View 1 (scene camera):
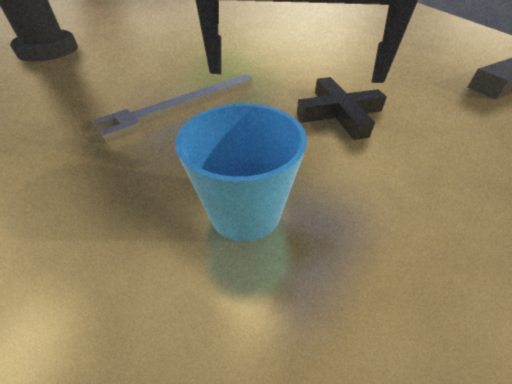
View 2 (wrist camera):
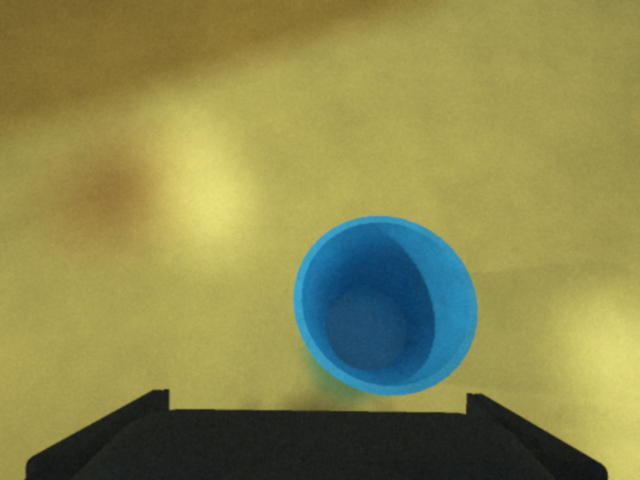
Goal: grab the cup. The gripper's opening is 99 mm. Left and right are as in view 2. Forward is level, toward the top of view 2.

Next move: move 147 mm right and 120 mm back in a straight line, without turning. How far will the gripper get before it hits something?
All the way
